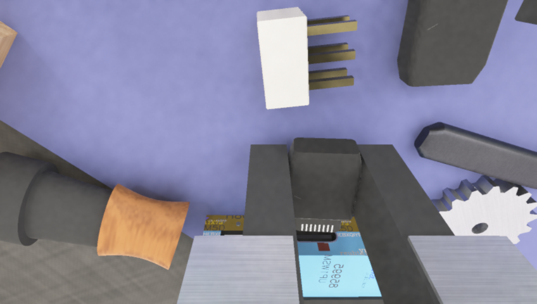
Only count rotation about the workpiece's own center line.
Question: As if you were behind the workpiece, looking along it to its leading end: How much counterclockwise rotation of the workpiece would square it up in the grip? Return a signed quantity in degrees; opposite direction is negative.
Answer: 3
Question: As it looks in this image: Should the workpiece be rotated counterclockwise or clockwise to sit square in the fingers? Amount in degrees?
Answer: counterclockwise, 3°
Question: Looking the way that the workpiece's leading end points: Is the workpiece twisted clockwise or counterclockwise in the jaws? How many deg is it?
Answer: clockwise, 3°
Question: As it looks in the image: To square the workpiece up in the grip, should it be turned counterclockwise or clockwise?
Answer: counterclockwise
